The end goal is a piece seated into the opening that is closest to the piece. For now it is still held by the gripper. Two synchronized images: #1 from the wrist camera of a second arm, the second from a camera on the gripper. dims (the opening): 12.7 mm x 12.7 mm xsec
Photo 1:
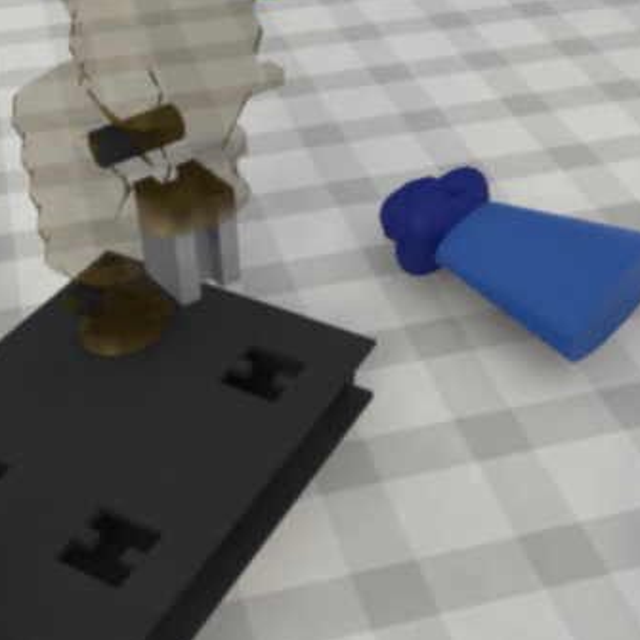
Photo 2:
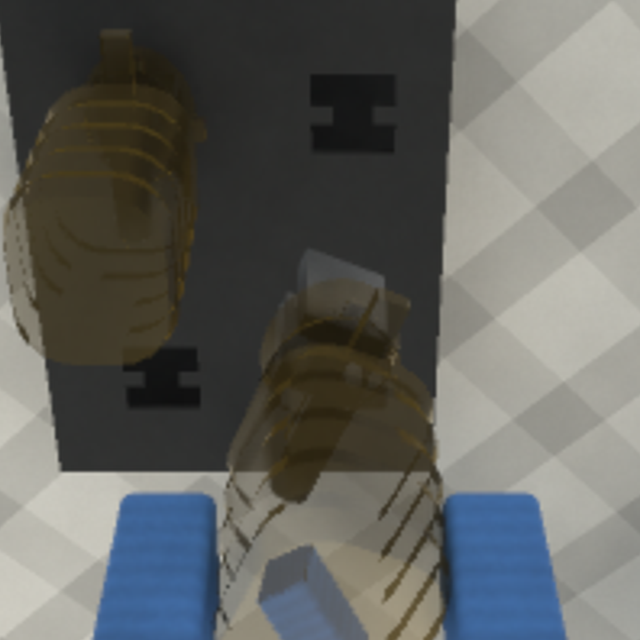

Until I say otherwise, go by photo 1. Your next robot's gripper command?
Turn the piece 23° counterclockwise, as seen from its rear end. Move the piece 10.7 mm right and 8.9 mm away from the camera. Then slide it straight in.

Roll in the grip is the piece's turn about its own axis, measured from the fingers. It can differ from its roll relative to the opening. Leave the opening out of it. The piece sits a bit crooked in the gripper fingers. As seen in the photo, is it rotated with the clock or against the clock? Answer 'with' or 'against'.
with
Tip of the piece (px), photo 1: (193,277)
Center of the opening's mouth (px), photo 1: (262,372)
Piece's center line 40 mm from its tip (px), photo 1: (166,36)
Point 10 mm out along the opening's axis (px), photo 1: (259,331)
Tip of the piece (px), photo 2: (329,292)
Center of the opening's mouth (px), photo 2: (353,115)
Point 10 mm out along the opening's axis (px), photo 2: (354,142)
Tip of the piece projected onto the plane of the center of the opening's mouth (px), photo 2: (329,195)
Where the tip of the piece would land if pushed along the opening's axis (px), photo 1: (208,408)
